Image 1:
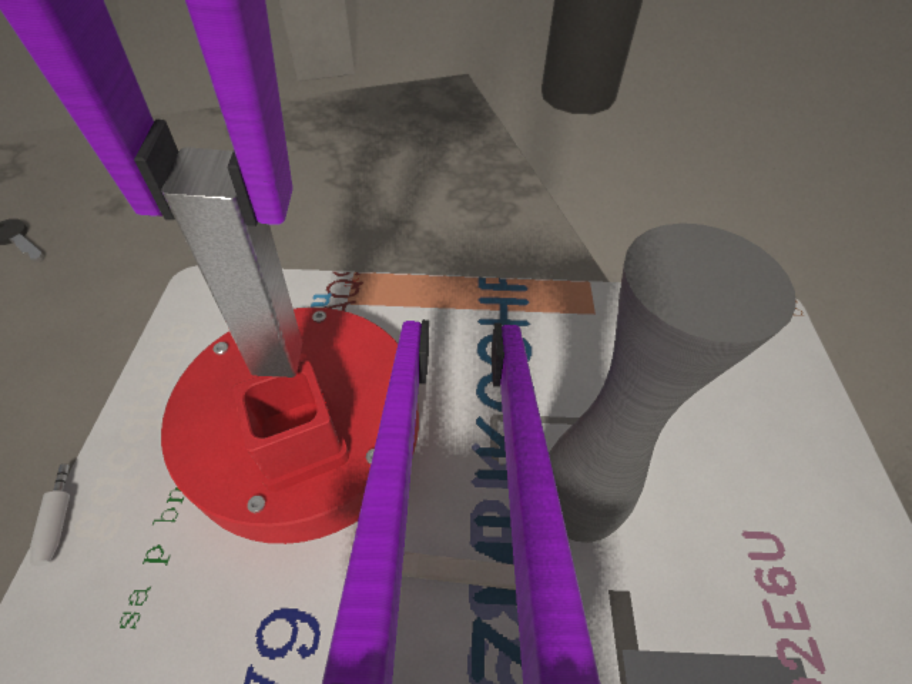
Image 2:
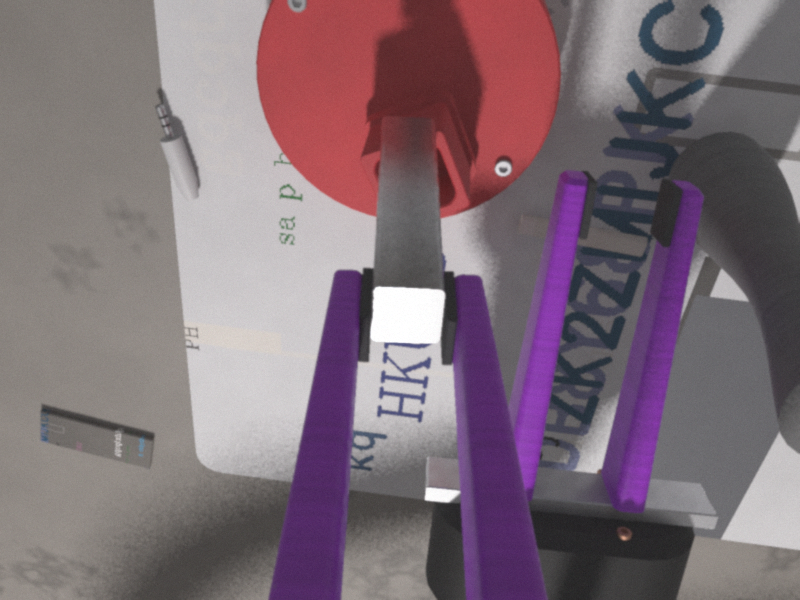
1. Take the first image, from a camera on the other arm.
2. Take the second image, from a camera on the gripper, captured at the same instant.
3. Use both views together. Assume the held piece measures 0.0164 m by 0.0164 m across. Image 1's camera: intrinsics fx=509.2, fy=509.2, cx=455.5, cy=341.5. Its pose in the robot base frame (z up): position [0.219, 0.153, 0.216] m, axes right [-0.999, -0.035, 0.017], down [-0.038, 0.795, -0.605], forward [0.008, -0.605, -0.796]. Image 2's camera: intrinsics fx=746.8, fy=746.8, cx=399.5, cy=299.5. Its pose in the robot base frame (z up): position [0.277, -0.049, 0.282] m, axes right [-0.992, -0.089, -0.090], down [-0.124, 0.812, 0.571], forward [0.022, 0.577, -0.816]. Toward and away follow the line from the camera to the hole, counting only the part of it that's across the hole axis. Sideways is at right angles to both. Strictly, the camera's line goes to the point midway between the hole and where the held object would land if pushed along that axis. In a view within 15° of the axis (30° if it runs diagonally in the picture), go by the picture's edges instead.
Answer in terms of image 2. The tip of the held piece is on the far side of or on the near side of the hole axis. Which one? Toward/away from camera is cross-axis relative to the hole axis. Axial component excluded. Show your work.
Image 2: tip at (407, 140), hole at (415, 182)
Image 1: tip at (277, 357), hole at (279, 402)
Let g be the gap along the axis, d the offset away from image 2's camera, and s the offset to the right in image 2
s ≈ -4.9 mm
In image 2 it looks -12.2 mm out along the axis: 0.44 g + 0.9 d + 0.02 s = -12.2
In image 1 it looks 15.6 mm out along the axis: 0.57 g - 0.64 d - 0.52 s = 15.6
Solving: g = 5.0 mm, d = -15.9 mm
So: Near side

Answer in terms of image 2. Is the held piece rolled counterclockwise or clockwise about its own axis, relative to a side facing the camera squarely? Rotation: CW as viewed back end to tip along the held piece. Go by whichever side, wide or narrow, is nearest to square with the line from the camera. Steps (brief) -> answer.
Across its tip, its midline runs from (381, 139) to (433, 142)
Square to the camera, that would run from (381, 140) to (433, 140)
So it's rolled about 3° clockwise
So: Clockwise

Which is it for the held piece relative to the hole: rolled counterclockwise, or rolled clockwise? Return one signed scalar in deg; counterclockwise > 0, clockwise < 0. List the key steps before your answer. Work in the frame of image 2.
Across its tip, its midline runs from (381, 139) to (433, 142)
Matched to the hole, that would run from (383, 149) to (431, 132)
So it's rolled about 24° clockwise
So: -24

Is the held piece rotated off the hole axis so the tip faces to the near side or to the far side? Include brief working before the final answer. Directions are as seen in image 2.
Tip at (407, 140)
50 mm back along its center line: (407, 231)
If it were straight, that would be at (391, 217)
The difference has a component of 11.8 px to the far side
At about 3.33 px/mm, that's 11.8 / 3.33 = 3.5 mm
Its back end leans asin(3.5 / 50) = 4° that way, so its tip points to the near side
So: Near side

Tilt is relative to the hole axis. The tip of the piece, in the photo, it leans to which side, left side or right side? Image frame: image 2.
left

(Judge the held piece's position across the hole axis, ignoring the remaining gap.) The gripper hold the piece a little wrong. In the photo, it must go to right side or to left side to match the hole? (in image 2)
Right side

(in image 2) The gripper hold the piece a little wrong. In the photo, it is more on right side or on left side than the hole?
Left side
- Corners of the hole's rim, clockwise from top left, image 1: (241, 388), (303, 367), (320, 416), (254, 441)
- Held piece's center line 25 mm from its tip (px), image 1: (262, 318)
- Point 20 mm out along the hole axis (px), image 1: (264, 371)
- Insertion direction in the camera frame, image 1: [-0.02, 0.61, 0.80]
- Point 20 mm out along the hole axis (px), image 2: (410, 210)
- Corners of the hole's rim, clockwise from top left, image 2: (370, 162), (435, 140), (459, 201), (396, 220)
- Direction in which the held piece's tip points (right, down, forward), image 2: [0.01, -0.64, 0.77]
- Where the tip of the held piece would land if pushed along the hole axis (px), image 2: (408, 134)
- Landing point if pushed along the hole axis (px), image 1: (280, 364)

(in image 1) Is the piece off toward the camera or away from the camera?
away from the camera

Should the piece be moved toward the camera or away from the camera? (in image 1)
toward the camera
